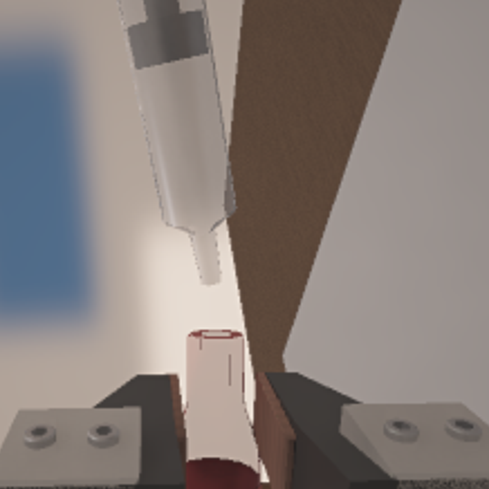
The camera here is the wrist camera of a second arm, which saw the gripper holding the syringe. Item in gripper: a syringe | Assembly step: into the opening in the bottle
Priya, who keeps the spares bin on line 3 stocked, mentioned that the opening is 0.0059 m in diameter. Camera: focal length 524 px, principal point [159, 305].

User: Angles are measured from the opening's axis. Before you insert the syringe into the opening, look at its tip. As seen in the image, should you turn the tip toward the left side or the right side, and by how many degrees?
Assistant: The left side, 9.5 degrees
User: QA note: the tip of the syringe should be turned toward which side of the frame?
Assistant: Left
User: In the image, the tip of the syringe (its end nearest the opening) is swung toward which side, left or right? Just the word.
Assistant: right
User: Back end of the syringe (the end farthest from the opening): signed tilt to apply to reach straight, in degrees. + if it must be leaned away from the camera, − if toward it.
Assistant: 18.2°
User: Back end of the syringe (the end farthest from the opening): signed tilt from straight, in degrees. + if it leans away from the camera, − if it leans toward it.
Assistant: -18.2°
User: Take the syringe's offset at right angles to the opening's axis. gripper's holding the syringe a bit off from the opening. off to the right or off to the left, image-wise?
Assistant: to the left
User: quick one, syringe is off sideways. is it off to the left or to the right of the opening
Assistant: to the left
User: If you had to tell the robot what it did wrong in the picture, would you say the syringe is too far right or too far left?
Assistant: I'd say it's too far left.
